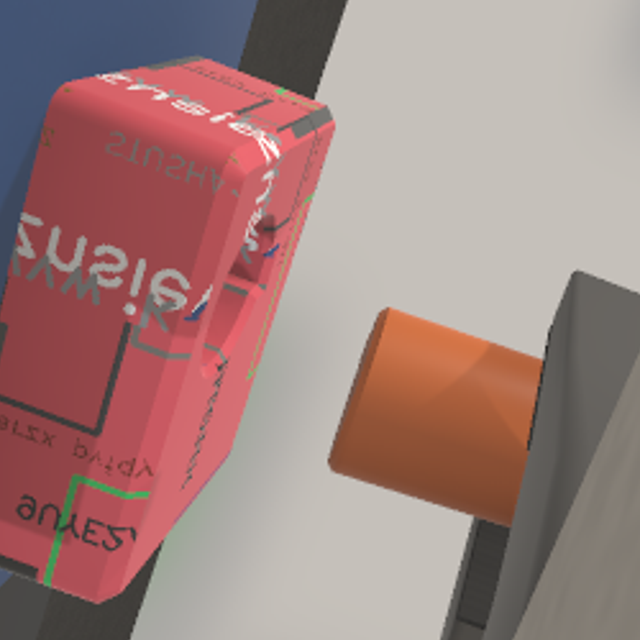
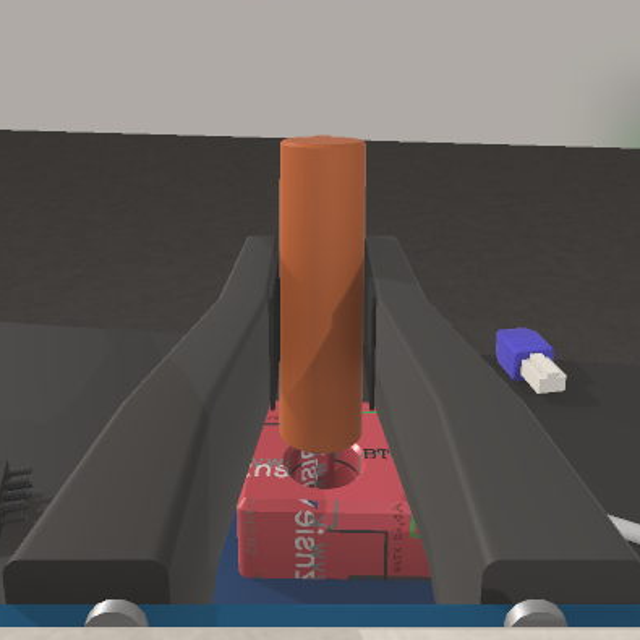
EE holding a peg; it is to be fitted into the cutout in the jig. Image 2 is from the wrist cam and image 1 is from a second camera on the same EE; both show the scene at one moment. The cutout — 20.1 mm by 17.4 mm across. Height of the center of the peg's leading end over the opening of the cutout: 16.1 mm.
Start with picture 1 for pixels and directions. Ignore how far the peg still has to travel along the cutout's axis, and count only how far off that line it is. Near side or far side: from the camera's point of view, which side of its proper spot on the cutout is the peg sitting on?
Near side
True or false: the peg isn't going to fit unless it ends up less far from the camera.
False
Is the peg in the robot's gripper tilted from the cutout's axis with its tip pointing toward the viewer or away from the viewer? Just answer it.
Toward
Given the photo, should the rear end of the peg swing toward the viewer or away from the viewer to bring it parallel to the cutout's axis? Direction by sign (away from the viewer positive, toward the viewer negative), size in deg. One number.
-6.3
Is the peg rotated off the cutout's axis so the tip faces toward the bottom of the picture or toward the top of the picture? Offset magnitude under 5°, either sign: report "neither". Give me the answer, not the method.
neither
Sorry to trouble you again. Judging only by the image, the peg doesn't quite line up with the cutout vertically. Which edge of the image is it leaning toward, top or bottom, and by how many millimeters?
Bottom, 4.6 mm
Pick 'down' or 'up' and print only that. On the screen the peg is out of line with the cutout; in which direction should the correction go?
up
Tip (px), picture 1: (353, 386)
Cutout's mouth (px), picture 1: (239, 295)
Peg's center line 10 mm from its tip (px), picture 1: (449, 417)
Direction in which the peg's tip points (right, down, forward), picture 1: [-0.93, -0.33, -0.16]
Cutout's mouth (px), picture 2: (324, 460)
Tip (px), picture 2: (320, 433)
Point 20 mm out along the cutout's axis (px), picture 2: (324, 382)
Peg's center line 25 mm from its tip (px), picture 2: (321, 317)
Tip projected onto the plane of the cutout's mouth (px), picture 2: (320, 500)
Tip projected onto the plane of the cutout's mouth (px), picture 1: (199, 328)
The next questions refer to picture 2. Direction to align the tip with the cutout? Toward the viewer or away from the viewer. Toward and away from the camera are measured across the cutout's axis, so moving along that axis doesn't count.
Away
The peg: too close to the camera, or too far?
Too close
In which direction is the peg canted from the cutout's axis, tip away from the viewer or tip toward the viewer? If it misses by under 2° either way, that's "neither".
Toward
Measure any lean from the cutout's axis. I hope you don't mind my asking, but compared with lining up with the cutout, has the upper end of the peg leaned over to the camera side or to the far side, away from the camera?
Far side
